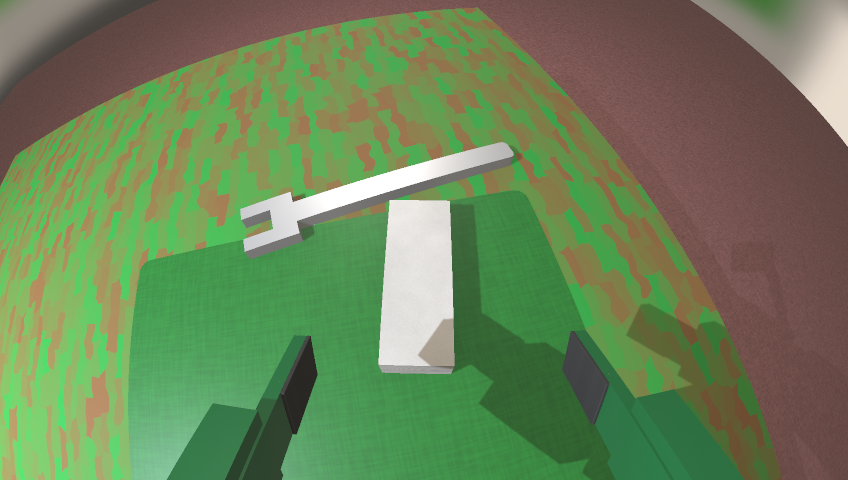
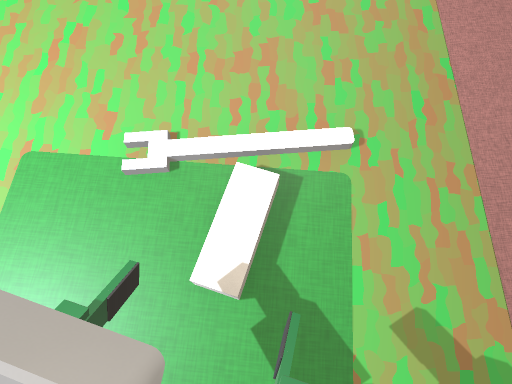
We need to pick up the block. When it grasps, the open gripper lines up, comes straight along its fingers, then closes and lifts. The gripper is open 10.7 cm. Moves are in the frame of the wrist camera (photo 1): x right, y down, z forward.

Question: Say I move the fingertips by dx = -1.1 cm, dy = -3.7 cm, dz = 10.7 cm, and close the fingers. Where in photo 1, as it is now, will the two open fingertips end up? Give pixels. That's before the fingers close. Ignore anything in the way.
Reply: (342, 256) and (495, 255)

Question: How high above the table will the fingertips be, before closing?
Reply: 1.7 cm

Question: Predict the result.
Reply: It's held firmly, and lifts cleanly.

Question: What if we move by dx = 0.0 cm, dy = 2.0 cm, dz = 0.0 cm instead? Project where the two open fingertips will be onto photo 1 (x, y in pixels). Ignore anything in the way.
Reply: (317, 398) and (561, 392)

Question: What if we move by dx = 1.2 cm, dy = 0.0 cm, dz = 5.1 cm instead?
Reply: (362, 328) and (552, 323)

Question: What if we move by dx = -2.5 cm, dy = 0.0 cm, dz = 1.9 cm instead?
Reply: (276, 340) and (501, 342)

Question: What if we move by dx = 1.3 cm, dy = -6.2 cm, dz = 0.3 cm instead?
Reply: (344, 205) and (594, 206)

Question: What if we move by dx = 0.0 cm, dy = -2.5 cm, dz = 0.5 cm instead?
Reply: (315, 294) and (565, 291)

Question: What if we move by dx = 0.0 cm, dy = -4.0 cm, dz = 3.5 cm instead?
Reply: (332, 256) and (544, 254)

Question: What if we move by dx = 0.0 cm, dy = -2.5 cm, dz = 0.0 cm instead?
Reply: (311, 297) and (569, 294)

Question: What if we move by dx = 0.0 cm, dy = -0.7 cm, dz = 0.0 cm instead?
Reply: (313, 339) and (567, 334)
